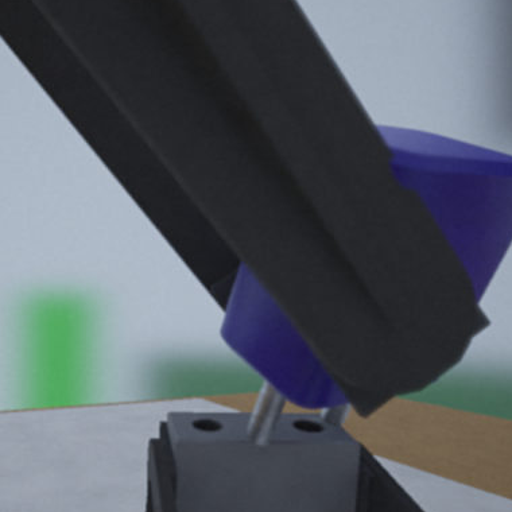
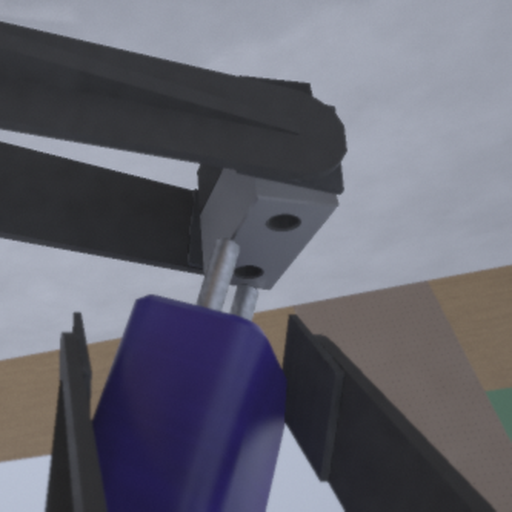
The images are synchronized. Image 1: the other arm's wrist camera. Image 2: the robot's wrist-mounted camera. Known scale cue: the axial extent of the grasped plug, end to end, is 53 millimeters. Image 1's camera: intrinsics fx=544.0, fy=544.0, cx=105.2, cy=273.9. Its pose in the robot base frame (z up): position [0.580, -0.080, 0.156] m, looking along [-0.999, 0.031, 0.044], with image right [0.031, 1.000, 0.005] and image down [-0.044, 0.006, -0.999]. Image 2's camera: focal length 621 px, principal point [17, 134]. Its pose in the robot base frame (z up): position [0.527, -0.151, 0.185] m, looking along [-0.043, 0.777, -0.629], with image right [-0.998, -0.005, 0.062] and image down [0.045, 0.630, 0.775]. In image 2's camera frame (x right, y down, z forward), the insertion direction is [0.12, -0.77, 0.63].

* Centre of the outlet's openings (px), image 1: [257, 425]
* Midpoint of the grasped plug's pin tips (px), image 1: [295, 428]
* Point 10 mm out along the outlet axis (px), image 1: [260, 374]
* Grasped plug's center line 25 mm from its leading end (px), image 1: [345, 311]
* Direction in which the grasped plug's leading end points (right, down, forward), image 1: [-0.18, 0.89, 0.42]
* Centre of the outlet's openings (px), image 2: [264, 249]
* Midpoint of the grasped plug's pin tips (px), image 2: [239, 266]
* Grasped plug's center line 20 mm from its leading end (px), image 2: [210, 365]
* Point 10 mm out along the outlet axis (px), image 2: [271, 299]
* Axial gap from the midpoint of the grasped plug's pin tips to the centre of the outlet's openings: 0.8 mm
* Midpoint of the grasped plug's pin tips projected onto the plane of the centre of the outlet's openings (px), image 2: [238, 262]
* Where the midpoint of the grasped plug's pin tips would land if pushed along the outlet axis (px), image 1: [295, 432]
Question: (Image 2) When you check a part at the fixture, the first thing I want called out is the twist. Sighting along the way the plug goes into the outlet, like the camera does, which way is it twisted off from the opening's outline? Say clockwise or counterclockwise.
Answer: counterclockwise
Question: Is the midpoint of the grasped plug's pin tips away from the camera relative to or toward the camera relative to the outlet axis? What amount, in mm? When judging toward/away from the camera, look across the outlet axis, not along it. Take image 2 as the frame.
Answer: 4.7 mm away
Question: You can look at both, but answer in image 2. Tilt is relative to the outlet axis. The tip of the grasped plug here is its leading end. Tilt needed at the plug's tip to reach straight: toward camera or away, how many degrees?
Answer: Away, 3°
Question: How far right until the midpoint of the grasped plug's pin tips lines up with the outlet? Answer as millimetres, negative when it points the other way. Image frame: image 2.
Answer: +4.9
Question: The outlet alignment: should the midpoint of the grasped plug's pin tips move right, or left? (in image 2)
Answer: Right
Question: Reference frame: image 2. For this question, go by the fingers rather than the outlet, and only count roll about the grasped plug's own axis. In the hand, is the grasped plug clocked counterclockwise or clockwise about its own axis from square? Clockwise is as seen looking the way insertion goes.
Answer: Counterclockwise
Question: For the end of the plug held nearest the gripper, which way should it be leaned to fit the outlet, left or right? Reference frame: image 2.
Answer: right
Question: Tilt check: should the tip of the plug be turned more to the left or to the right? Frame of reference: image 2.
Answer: left
